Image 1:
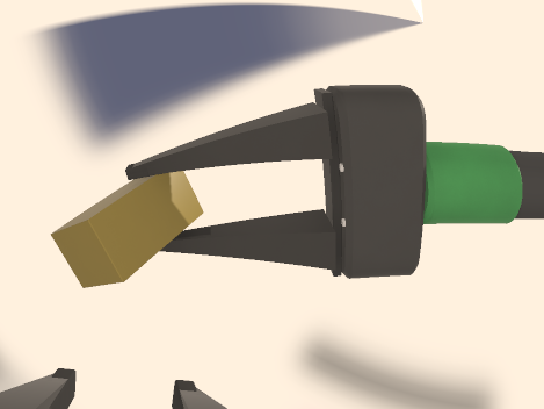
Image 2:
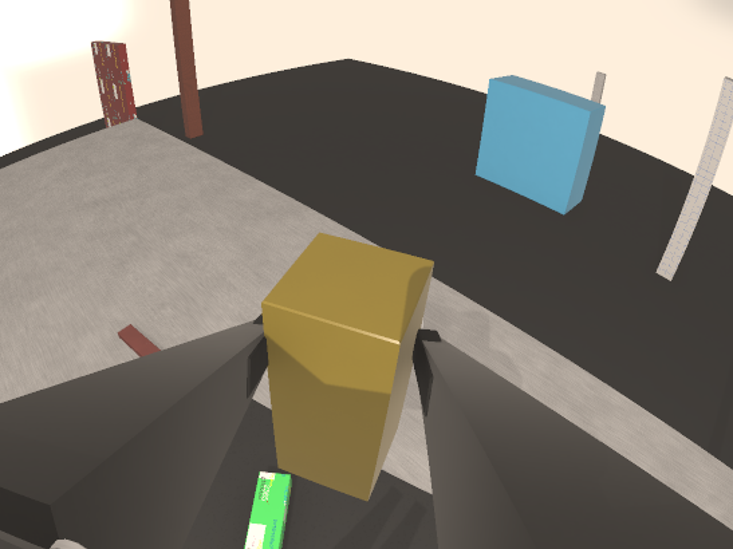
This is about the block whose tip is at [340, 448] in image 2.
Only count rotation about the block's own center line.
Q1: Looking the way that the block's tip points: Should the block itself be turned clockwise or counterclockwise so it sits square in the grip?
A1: counterclockwise
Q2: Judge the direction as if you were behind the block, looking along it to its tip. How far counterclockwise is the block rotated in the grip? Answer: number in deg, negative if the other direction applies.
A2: -16
